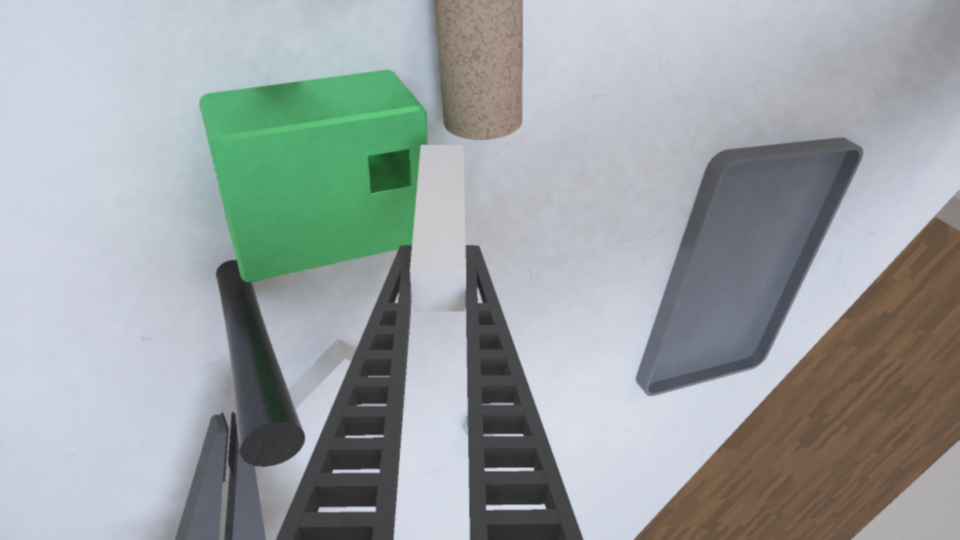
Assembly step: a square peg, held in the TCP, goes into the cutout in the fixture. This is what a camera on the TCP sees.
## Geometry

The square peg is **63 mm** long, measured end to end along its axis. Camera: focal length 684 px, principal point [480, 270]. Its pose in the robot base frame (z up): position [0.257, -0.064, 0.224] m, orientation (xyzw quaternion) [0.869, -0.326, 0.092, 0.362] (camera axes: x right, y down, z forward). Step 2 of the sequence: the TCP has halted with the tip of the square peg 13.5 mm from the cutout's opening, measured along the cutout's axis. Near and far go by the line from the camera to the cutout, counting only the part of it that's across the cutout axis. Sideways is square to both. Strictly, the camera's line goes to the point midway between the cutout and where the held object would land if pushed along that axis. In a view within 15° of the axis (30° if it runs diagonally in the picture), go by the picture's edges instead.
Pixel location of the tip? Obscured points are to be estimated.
[442, 163]
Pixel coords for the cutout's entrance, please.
[390, 171]
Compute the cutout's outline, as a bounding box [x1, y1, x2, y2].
[368, 149, 411, 193]
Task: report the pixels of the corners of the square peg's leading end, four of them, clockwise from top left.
[420, 144], [463, 145], [463, 182], [422, 181]
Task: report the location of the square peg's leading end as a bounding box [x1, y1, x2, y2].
[420, 144, 463, 182]
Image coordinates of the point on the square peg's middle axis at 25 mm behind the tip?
[441, 206]
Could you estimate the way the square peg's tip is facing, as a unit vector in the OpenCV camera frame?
[-0.03, -0.61, 0.79]
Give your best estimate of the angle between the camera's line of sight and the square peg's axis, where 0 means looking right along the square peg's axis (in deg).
29
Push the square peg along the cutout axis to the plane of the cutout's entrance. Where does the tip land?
[427, 144]
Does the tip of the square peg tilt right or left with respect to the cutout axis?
right
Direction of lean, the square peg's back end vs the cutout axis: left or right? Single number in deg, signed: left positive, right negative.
+19
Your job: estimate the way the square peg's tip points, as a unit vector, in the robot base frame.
[0.31, -0.21, -0.93]
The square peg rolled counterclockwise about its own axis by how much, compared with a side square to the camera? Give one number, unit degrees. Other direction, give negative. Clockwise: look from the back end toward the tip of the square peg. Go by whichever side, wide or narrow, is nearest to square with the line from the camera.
+2
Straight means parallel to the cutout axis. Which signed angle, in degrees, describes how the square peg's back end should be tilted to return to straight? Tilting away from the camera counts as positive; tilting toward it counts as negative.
+11°
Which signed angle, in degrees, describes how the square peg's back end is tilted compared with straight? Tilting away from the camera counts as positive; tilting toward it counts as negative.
-11°
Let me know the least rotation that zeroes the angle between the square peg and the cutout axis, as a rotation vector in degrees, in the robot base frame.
[12, 18, 0]
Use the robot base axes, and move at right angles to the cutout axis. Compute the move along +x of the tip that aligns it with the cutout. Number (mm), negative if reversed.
-15.0
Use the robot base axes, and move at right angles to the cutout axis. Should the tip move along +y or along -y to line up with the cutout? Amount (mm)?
1.4 mm +y
